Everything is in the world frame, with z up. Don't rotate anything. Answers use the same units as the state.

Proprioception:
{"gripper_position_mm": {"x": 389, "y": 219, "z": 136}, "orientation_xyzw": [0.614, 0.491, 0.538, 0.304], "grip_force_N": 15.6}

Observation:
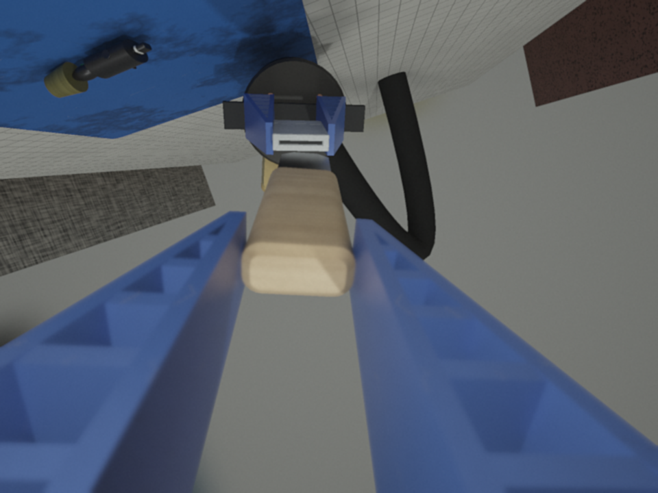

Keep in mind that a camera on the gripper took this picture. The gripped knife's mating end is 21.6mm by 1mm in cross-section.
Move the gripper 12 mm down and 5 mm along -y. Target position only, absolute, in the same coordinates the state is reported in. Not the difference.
{"x": 389, "y": 214, "z": 124}
